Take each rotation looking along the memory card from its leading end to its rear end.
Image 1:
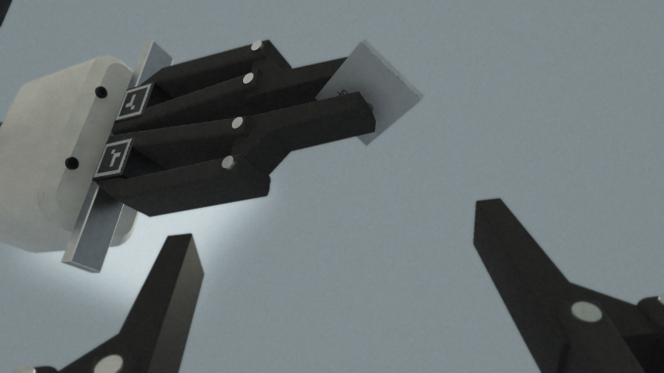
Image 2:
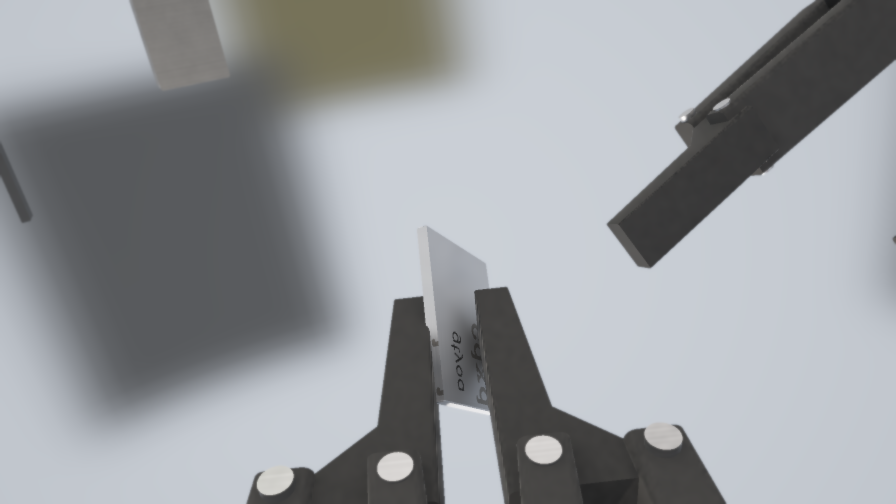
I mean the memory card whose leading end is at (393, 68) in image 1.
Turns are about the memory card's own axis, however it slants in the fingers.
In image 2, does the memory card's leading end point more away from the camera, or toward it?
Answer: away
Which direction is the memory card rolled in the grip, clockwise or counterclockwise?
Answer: clockwise
